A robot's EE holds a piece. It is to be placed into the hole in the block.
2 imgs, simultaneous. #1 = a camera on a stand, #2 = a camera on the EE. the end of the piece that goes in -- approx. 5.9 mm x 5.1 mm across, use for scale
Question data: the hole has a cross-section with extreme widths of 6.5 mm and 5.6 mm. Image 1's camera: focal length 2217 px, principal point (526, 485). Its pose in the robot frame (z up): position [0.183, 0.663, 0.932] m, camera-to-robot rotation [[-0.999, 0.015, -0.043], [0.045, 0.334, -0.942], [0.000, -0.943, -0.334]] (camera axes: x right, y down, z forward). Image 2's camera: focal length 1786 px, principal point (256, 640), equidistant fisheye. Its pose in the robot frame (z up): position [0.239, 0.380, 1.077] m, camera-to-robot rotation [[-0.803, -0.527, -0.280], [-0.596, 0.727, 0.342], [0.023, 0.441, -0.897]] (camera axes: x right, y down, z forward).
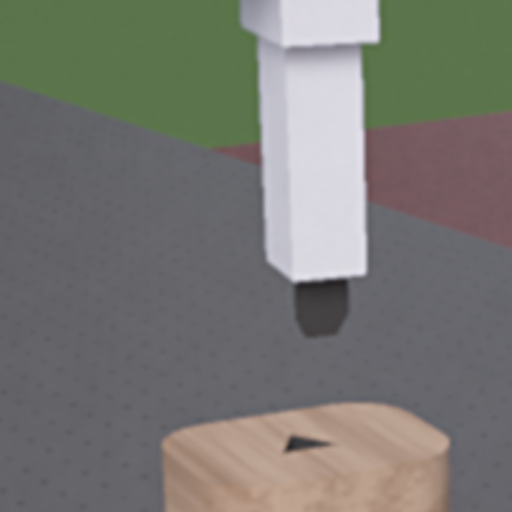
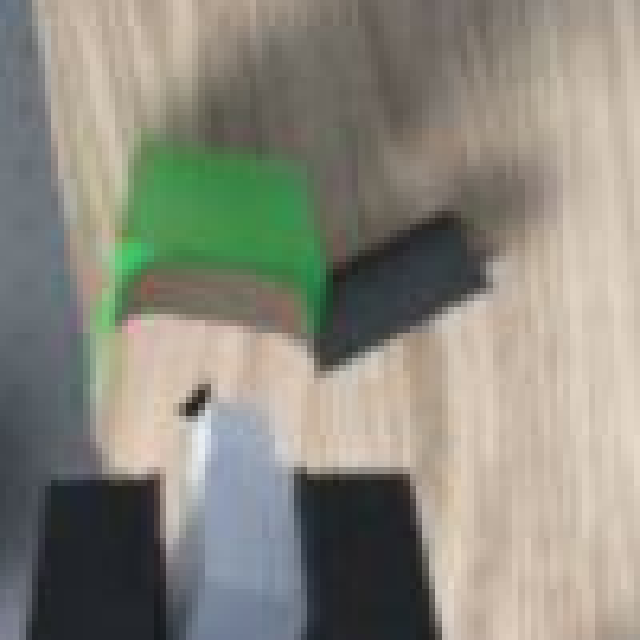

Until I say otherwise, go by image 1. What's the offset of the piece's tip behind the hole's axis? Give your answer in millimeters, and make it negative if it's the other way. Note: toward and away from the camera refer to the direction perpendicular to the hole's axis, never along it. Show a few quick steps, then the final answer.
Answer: Image 1: tip at (318, 334), hole at (304, 444)
Image 2: tip at (227, 421), hole at (201, 405)
Let g be the gap along the axis, d the offset away from image 1's camera, and s the offset to the right in image 1
s ≈ 1.8 mm
In image 1 it looks 11.4 mm out along the axis: 0.95 g + 0.31 d = 11.4
In image 2 it looks 1.9 mm out along the axis: 0.32 g - 0.8 d + 0.5 s = 1.9
Solving: g = 11.0 mm, d = 3.1 mm
Final answer: +3.1
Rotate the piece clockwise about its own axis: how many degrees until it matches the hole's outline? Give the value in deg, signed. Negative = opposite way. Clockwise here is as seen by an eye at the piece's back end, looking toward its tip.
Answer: -6
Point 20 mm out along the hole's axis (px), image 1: (297, 258)
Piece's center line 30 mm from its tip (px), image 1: (308, 47)
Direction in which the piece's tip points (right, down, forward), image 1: [0.00, 0.94, 0.33]
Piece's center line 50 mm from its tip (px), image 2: (231, 589)
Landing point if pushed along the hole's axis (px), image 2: (226, 393)
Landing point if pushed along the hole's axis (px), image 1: (321, 434)
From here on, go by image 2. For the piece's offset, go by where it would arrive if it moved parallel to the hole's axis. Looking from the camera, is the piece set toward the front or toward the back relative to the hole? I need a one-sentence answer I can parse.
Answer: It is set toward the front.
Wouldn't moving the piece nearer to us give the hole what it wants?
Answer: No
